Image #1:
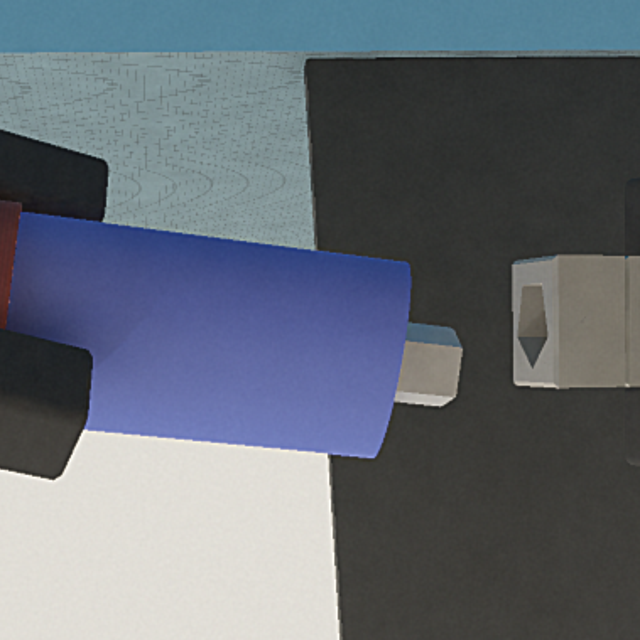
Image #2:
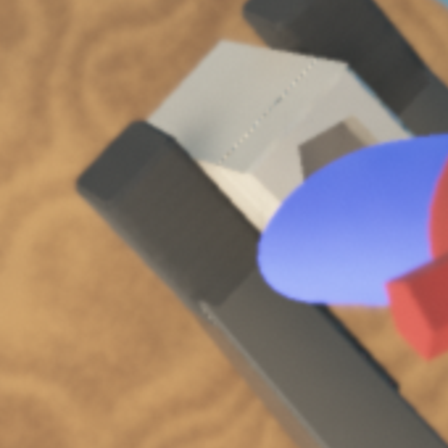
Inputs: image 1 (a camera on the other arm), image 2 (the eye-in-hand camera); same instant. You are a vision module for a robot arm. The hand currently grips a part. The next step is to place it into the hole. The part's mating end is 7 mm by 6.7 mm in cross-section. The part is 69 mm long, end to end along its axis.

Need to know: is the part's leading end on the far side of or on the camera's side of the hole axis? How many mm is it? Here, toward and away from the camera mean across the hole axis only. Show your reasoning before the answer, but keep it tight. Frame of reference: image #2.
Image #2: tip at [343, 221], hole at [345, 169]
Image #1: tip at [451, 368], hole at [532, 322]
Let g be the gap along the axis, d the offset away from image #2's camera, and s the offset downward in image #2
s ≈ 3.7 mm
In image #2 it looks 0.9 mm out along the axis: 0.35 g + 0.94 d - 0.02 s = 0.9
In image #1 it looks 7.0 mm out along the axis: 0.94 g - 0.31 d - 0.15 s = 7.0
Solving: g = 7.5 mm, d = -1.7 mm
So: 1.7 mm to the camera's side

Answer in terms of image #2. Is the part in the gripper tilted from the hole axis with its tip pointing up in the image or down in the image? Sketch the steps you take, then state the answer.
Tip at [343, 221]
10 mm back along its center line: [396, 218]
If it were straight, that would be at [391, 238]
The difference has a component of 19.9 px up in the image
At about 14.42 px/mm, that's 19.9 / 14.42 = 1.4 mm
Its back end leans asin(1.4 / 10) = 8° that way, so its tip points down in the image
So: down

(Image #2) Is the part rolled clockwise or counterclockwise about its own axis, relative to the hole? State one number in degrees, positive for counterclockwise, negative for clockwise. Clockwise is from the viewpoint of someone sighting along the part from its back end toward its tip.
-24
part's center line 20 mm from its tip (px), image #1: [221, 342]
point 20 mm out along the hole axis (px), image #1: [311, 322]
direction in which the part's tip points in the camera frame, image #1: [0.95, 0.12, 0.30]
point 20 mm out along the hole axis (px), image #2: [442, 198]
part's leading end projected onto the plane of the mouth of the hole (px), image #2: [309, 209]
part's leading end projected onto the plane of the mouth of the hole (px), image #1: [532, 367]

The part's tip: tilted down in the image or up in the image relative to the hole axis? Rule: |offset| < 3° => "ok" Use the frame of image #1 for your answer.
down

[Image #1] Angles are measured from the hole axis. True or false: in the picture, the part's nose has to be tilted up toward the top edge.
True

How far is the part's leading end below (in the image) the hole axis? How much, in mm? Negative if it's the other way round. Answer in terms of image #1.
4.1

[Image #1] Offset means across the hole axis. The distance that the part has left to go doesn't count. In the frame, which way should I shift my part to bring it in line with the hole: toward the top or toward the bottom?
top
